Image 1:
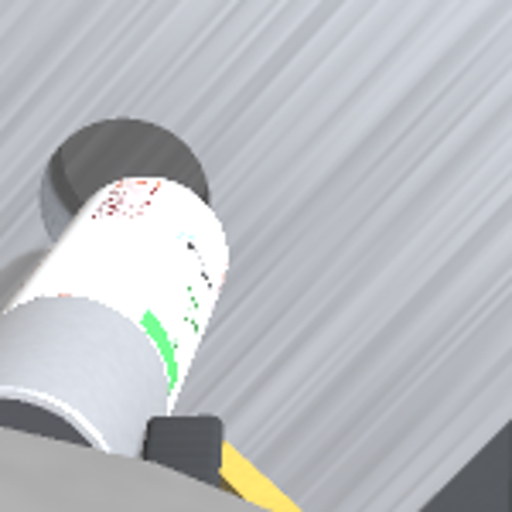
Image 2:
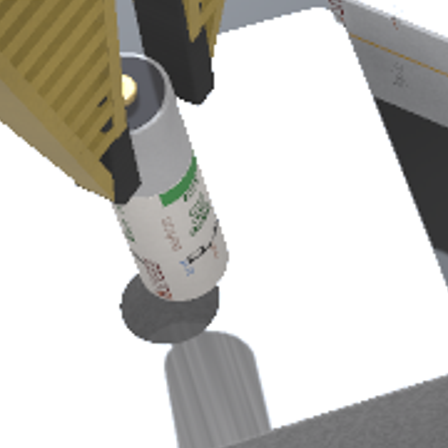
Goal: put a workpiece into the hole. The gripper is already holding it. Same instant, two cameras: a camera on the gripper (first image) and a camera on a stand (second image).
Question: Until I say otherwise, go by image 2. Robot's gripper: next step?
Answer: Swing the workpiece's tail end 4° right and 4° to the far side, pivoting on its leading end. Move the workpiece 3.5 mm left. Then slide it straight in.
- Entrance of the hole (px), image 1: [124, 201]
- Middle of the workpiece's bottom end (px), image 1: [147, 253]
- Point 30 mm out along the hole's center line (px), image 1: [94, 307]
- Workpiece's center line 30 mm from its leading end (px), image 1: [76, 377]
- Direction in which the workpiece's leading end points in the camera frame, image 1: [0.10, -0.25, 0.96]
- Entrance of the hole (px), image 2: [170, 301]
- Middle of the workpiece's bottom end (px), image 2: [184, 261]
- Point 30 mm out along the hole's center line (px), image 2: [145, 193]
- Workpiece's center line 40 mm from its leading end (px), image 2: [134, 130]
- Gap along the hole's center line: 9.4 mm
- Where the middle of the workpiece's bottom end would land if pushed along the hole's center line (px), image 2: [191, 294]
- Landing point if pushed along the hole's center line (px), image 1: [154, 223]

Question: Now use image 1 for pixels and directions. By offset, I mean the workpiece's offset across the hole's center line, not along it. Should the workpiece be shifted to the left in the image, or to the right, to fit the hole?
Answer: It should be shifted to the left.

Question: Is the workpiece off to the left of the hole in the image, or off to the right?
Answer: It's off to the right.
